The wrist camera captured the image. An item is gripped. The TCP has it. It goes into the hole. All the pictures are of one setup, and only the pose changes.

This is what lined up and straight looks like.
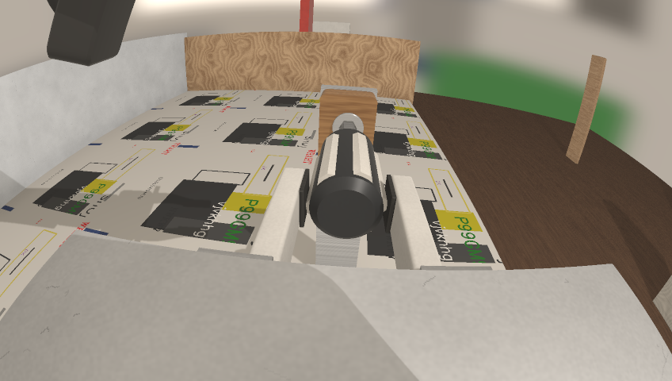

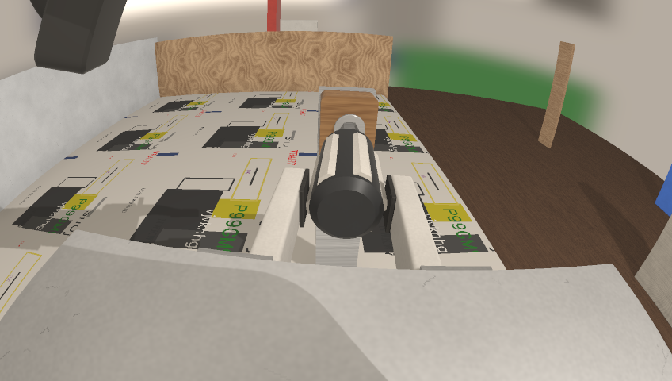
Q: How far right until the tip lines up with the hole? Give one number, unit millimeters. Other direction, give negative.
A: 1.1
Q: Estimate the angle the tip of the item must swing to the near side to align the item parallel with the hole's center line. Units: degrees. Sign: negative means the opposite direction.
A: 2
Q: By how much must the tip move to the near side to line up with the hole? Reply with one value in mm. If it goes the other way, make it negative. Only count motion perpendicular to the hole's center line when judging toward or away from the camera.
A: -0.9
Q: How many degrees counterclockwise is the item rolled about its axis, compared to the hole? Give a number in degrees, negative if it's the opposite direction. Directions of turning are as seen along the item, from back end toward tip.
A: -1
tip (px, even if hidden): (347, 129)

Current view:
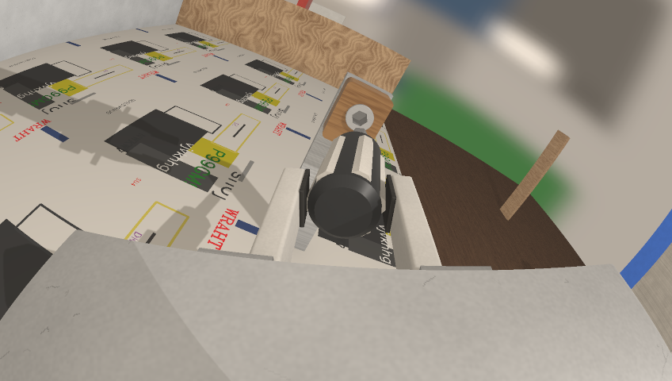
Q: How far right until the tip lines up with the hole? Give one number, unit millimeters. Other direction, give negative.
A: 1.9
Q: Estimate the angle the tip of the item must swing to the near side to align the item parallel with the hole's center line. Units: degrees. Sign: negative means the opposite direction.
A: 5
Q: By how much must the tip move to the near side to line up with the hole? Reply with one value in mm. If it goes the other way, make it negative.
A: 2.5
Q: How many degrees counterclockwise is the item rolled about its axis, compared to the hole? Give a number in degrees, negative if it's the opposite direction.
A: 23
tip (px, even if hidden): (359, 134)

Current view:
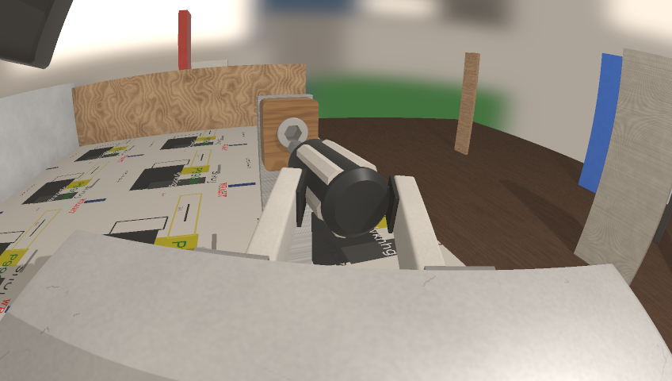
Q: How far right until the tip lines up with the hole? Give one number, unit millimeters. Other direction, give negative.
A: 0.4
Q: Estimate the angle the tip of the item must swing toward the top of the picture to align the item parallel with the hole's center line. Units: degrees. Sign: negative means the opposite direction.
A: 2
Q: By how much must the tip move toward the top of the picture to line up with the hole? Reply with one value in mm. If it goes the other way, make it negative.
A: 7.5
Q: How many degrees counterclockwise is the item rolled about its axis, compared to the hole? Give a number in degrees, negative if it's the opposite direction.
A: 1
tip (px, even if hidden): (295, 148)

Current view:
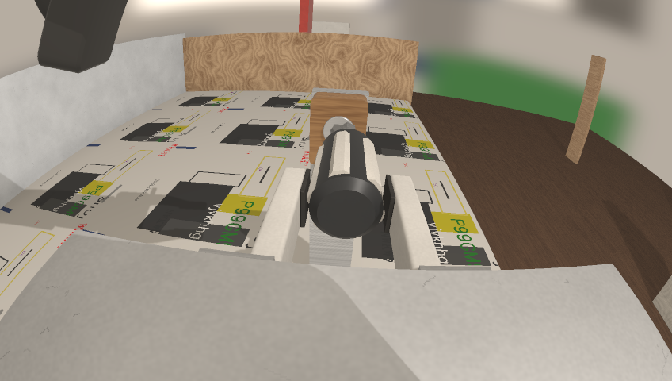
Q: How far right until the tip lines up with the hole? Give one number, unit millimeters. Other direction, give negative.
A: -5.1
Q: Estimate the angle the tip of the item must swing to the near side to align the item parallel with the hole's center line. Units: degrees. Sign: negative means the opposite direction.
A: 0
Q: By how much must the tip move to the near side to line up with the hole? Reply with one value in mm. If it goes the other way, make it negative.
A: -1.8
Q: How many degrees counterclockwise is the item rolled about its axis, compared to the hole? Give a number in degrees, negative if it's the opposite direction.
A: -23
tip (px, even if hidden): (347, 129)

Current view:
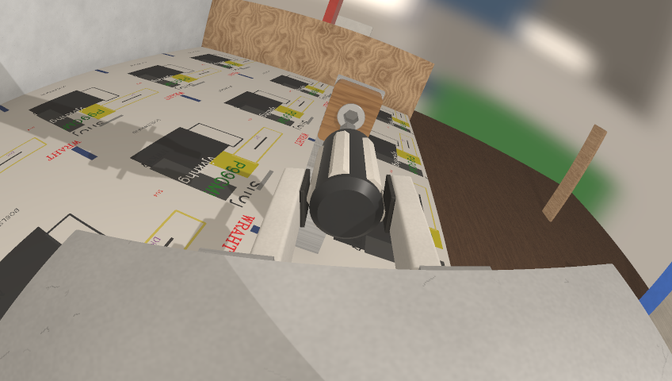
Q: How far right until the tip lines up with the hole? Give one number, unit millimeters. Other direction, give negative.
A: 0.2
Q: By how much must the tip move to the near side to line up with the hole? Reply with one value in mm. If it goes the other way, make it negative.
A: 0.0
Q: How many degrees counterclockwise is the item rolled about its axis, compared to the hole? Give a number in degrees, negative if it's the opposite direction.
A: -6
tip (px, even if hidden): (348, 129)

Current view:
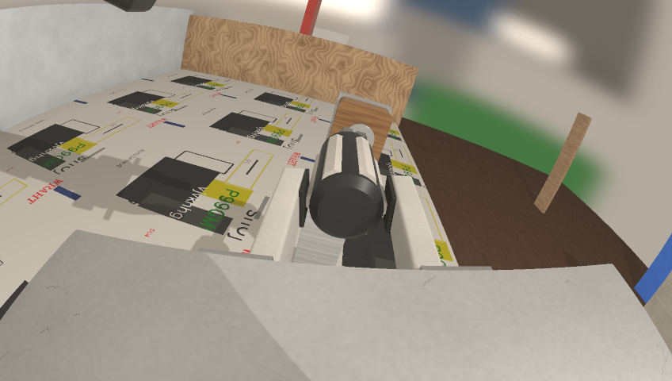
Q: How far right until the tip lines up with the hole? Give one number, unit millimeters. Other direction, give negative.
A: 7.3
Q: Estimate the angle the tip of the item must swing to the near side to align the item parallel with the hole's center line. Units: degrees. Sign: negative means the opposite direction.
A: 0
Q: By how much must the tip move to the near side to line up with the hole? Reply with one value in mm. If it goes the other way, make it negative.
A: -4.3
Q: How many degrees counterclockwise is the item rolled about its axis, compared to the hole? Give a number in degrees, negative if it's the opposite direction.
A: 3
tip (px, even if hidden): (346, 134)
